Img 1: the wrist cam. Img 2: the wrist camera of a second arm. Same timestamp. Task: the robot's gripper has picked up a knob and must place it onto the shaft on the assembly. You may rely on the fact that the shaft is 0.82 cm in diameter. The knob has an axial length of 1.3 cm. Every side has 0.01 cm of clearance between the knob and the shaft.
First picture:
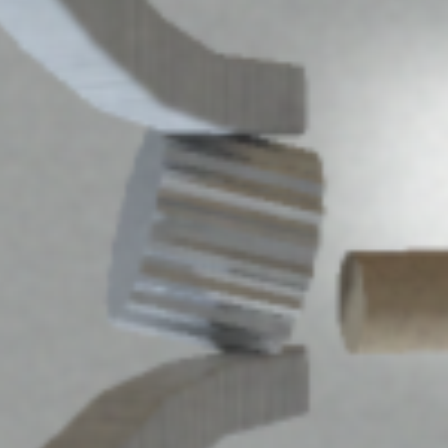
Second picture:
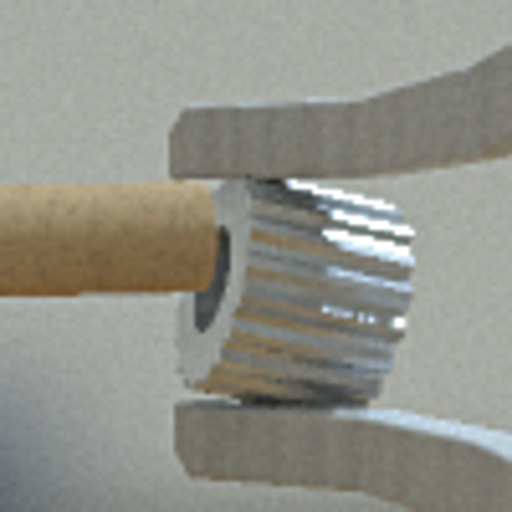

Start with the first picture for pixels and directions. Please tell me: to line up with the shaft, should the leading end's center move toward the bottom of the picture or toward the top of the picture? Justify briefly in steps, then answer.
Leading end at [290, 255], shaft at [350, 302]
Gap along the axis ≈ 3.0 mm
Pushed straight on, it lands at [326, 255]
Its miss has a component of 48.0 px toward the top of the picture
Scale that way ≈ 12.41 px/mm
Offset = 48.0 / 12.41 = 3.9 mm
Answer: down
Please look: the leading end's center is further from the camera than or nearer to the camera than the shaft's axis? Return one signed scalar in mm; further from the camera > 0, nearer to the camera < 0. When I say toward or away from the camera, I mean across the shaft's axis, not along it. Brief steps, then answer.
The first picture: leading end at [290, 255], shaft at [350, 302]
The second picture: leading end at [212, 279], shaft at [201, 237]
Let g be the gap along the axis, d the offset away from the first picture's camera, and s the offset downward in the first picture
s ≈ -3.9 mm
In the first picture it looks 4.9 mm out along the axis: 0.97 g + 0.26 d = 4.9
In the second picture it looks 0.8 mm out along the axis: 0.96 g - 0.28 d + 0.02 s = 0.8
Solving: g = 3.1 mm, d = 7.4 mm
Answer: 7.4
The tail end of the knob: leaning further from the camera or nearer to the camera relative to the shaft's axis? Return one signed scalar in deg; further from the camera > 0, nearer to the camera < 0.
-1
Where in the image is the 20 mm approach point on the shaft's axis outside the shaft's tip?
[99, 307]
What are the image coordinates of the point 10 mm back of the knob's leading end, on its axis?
[173, 228]
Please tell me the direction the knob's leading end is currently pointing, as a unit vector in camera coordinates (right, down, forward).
[0.91, 0.23, 0.34]
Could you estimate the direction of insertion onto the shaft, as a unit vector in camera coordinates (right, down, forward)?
[0.94, -0.01, 0.35]
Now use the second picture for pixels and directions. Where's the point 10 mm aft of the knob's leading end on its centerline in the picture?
[331, 305]
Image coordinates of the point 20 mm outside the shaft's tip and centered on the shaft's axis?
[451, 231]
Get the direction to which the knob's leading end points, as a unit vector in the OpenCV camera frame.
[-0.94, -0.22, -0.25]
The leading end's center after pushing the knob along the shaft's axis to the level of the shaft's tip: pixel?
[174, 280]
